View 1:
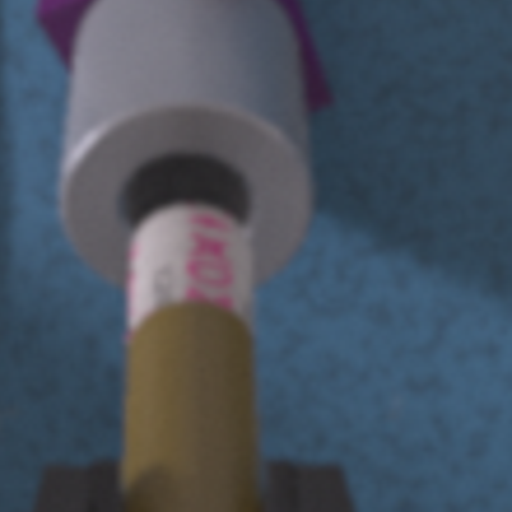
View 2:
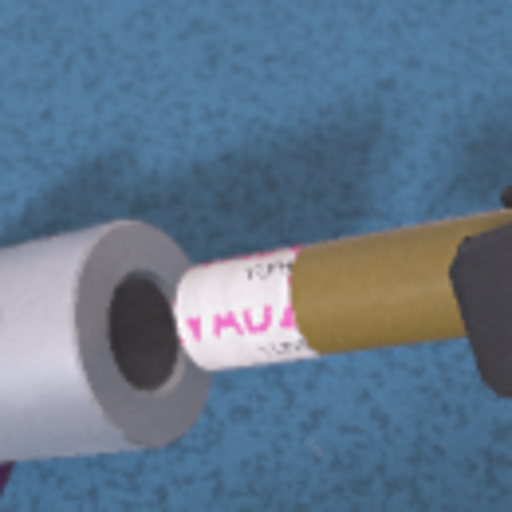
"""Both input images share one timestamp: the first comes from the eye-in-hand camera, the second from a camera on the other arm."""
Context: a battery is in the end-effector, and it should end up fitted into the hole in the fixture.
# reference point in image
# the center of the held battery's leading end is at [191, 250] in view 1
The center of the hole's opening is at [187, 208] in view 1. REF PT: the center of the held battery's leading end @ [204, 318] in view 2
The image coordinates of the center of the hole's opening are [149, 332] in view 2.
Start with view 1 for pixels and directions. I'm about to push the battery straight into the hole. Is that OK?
Yes. It's lined up and straight, so push it straight in.
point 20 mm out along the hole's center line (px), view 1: [187, 349]
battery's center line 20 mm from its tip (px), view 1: [192, 402]
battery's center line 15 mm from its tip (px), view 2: [335, 297]
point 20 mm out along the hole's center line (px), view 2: [316, 306]
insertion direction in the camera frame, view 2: [-0.76, 0.09, 0.64]
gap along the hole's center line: 7.0 mm
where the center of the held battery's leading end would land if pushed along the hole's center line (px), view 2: [149, 327]
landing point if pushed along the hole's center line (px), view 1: [191, 204]

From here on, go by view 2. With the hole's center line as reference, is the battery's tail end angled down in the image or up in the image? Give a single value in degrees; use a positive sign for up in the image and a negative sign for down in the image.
0
